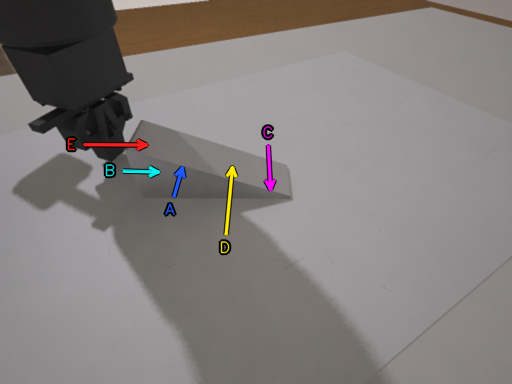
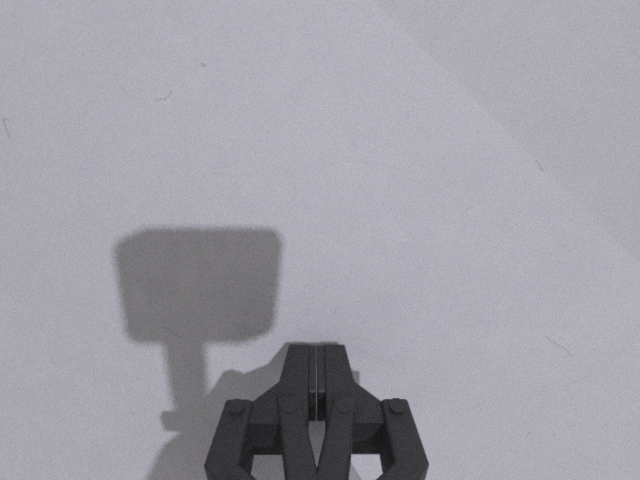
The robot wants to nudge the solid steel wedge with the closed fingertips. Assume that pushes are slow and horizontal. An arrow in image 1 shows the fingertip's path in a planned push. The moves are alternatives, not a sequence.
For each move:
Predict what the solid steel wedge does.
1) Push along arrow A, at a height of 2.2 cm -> It slides, and turns clockwise by about 20° (seen from above).
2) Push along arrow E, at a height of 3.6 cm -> It slides along with almost no turn.
